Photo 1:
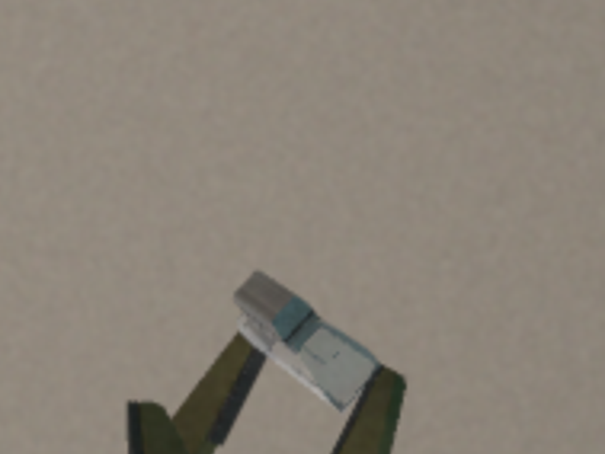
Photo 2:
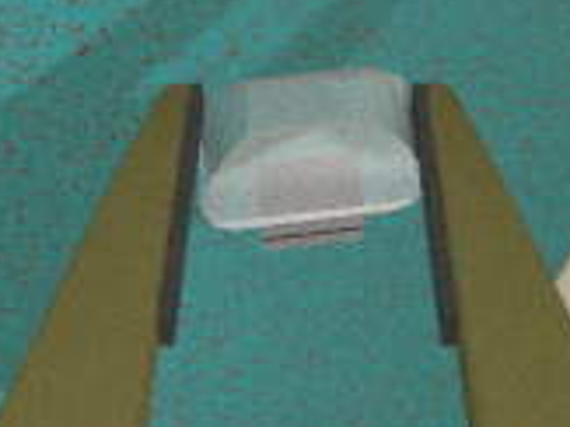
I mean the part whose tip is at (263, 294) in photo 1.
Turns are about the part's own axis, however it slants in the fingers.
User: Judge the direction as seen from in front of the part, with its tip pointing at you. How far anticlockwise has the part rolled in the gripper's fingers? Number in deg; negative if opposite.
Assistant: -7
